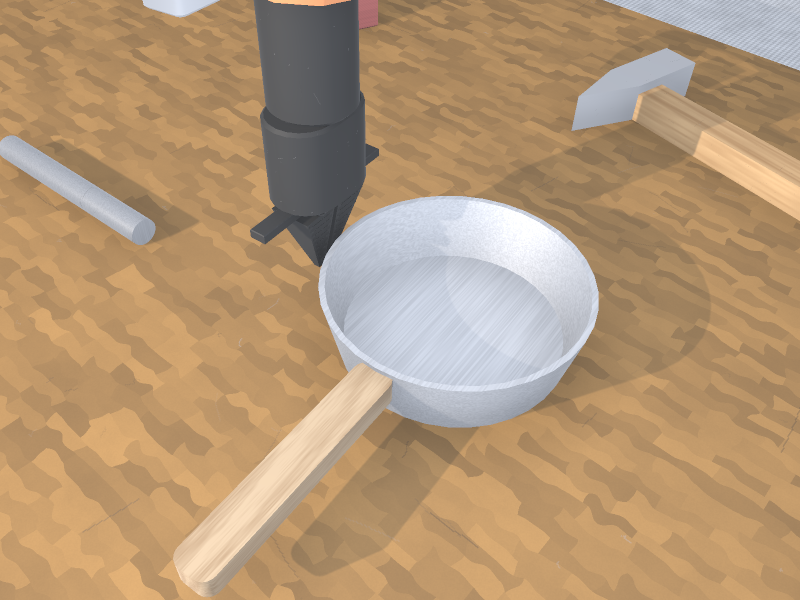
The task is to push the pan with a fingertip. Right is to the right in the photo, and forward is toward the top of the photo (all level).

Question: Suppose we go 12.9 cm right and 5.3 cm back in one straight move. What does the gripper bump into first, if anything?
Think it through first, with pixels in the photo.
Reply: Path of the gripper's tip: (323, 260) to (537, 325)
Height above the table: 1.5 cm to 1.5 cm
After 0.7 cm, a finger hits the pan at (359, 220).
Answer: The pan
